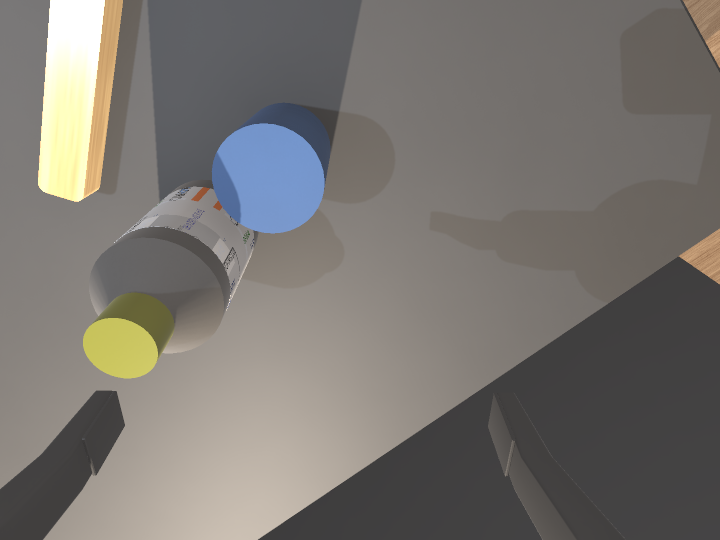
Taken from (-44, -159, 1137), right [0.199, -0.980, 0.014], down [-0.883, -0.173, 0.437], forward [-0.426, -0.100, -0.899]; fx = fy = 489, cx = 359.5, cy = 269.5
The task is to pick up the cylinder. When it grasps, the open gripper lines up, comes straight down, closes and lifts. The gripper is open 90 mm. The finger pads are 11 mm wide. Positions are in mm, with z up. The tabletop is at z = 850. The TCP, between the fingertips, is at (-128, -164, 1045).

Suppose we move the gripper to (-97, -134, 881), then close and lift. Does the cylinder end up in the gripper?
Yes

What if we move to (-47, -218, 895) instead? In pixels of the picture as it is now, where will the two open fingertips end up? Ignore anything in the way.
(378, 66) and (572, 69)

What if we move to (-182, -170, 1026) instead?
(165, 499) and (442, 499)
